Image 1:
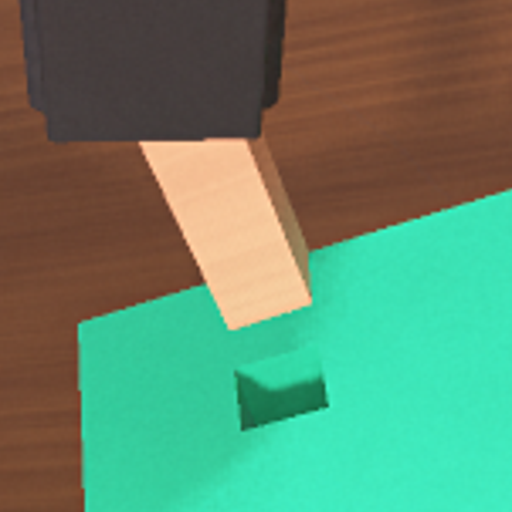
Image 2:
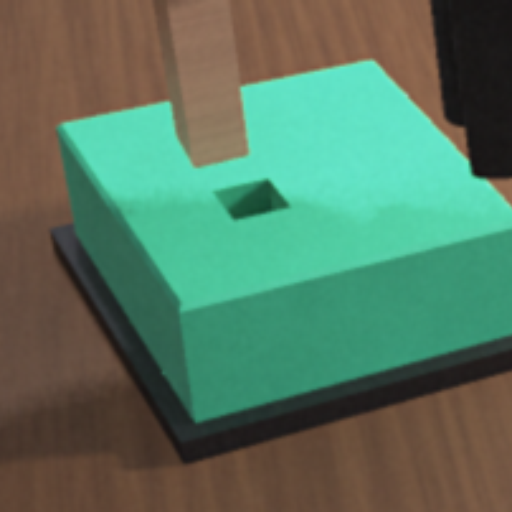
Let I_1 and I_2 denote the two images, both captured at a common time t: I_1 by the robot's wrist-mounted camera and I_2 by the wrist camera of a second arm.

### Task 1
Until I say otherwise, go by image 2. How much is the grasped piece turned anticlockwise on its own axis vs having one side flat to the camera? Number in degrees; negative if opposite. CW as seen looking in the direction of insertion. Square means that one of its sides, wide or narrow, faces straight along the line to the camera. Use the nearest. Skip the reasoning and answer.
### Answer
13
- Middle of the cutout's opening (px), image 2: (251,199)
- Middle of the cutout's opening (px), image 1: (280,387)
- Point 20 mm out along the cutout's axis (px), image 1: (225,231)
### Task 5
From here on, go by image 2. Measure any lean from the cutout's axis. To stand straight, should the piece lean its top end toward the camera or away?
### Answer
away
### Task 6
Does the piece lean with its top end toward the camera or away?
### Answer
toward
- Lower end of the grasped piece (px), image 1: (270,292)
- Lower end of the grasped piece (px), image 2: (213,148)
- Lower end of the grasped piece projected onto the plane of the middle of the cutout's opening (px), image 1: (290,352)
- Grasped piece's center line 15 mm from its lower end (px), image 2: (198,52)
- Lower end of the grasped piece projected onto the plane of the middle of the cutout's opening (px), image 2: (219,200)
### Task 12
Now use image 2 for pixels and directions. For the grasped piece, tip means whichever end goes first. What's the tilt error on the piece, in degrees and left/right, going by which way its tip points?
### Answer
2° right
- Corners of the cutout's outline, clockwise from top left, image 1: (233,368), (318,343), (328,407), (241,431)
